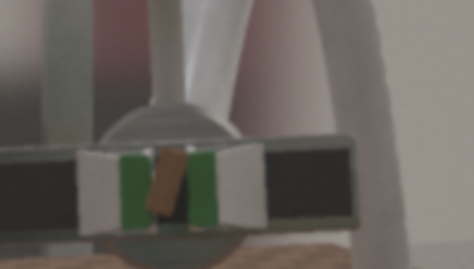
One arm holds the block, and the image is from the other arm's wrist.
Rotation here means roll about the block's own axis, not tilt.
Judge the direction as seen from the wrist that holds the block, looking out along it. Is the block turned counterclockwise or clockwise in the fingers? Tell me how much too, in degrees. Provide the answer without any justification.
counterclockwise, 19°
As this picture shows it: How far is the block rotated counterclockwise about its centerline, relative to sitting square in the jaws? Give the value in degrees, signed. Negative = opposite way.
-19
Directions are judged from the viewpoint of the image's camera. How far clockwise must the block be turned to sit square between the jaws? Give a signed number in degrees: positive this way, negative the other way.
-19
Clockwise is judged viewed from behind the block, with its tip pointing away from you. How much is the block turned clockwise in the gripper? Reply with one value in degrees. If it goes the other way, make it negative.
-19
